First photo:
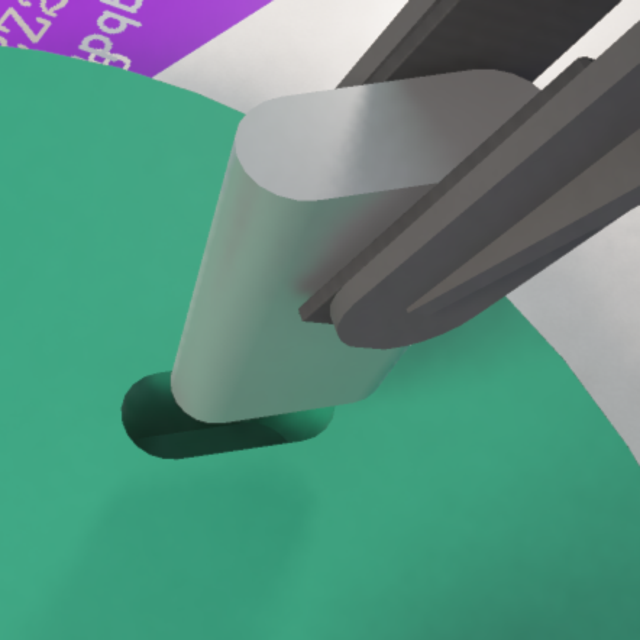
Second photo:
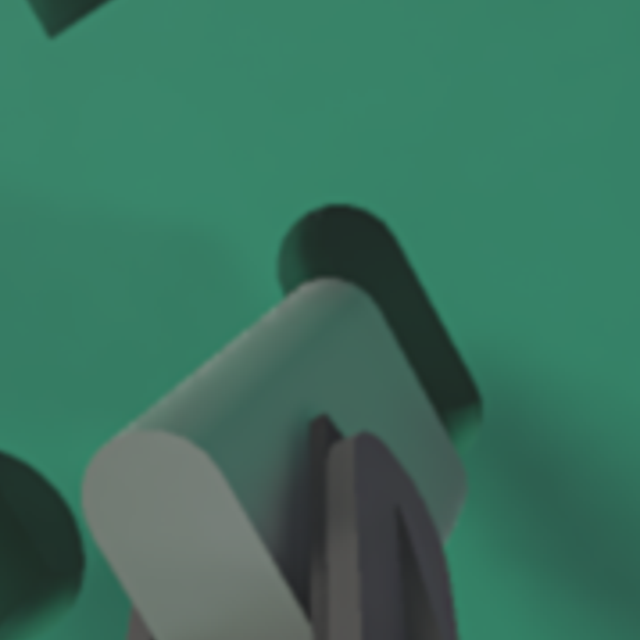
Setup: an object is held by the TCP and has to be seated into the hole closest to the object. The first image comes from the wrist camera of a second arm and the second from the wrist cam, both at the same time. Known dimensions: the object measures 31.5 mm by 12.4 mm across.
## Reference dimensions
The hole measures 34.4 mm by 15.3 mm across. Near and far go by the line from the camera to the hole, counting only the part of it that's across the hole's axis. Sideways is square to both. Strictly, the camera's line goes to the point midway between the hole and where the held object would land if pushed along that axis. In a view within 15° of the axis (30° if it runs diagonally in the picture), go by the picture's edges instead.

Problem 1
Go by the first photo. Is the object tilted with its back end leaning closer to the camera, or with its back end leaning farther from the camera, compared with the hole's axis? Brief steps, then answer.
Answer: If it were straight, the object would be seen about 31° from end-on
It's seen about 28° from end-on
Its back end leans 31 - 28 = 3° closer to the camera, so its tip points farther from the camera
So: Closer
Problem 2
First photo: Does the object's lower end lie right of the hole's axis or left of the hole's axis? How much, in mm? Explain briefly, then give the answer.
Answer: Tip at x=276, y=374, hole at x=228, y=406
Gap along the axis ≈ 12.3 mm
Pushed straight in, it lands at x=259, y=410
Its miss has a component of 30.4 px right
Scale that way ≈ 6.47 px/mm
Offset = 30.4 / 6.47 = 4.7 mm
So: 4.7 mm right
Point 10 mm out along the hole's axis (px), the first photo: x=239, y=377
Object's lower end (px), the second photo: x=372, y=409
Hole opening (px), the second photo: x=380, y=340
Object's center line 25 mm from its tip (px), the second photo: x=316, y=483
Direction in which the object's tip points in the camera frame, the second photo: [0.26, -0.34, 0.90]
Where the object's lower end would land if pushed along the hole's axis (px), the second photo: x=389, y=380
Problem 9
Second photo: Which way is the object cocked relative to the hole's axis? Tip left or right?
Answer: Right
